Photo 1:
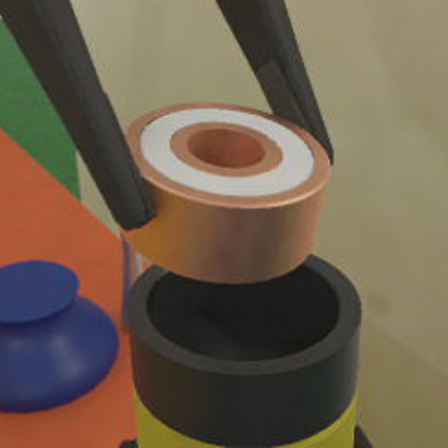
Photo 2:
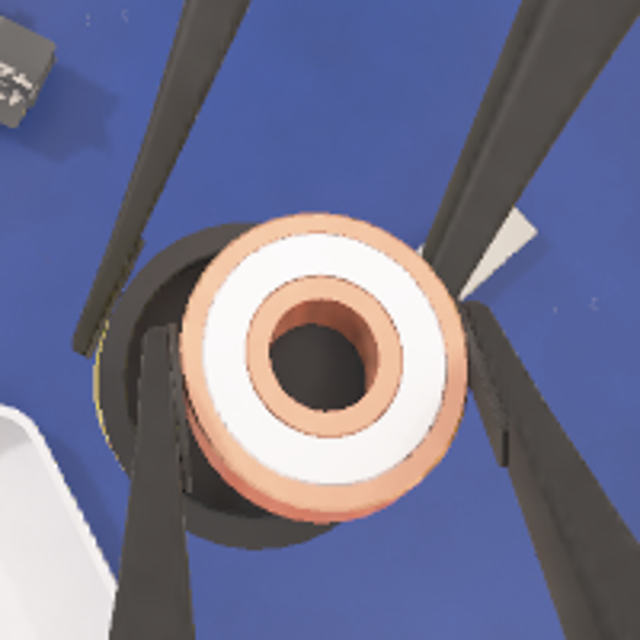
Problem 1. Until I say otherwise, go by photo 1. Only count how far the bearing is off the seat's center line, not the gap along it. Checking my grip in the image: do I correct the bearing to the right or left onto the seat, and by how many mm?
Right, 3.4 mm
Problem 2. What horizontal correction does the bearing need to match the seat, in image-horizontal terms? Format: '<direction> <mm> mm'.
right 3.4 mm
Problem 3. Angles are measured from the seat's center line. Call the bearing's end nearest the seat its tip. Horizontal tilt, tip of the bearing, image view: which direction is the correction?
Right
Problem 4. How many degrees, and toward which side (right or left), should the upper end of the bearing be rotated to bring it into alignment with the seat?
9° to the left
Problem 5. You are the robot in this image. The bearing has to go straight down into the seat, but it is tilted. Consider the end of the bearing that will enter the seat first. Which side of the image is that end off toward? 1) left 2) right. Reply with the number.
1
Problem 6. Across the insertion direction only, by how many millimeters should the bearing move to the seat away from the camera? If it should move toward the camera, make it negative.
+2.6 mm
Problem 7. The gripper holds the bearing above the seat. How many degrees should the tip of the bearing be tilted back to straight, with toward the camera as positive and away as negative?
+5°
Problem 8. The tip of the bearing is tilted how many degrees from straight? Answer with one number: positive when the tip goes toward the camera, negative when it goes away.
-5°
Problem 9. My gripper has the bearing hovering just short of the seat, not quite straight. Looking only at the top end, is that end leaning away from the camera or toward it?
Toward the camera.
